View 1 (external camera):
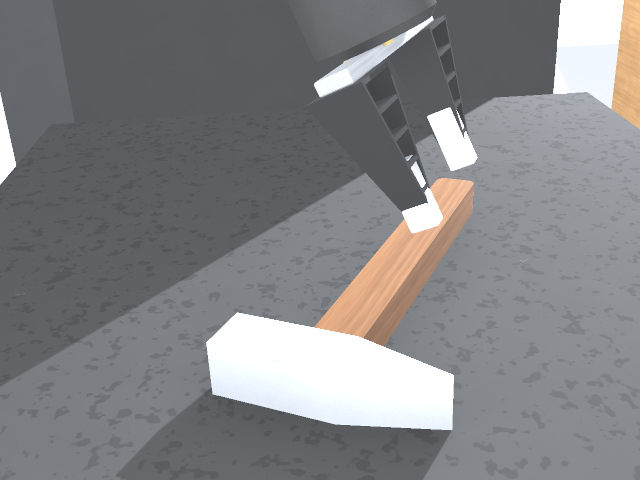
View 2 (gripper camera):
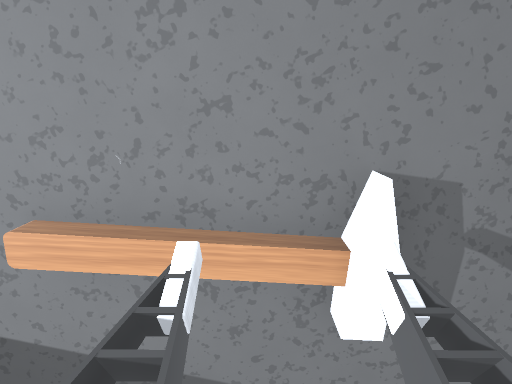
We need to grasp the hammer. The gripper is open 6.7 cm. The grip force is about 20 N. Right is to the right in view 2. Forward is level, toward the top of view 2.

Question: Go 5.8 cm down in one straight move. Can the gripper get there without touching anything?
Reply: Yes
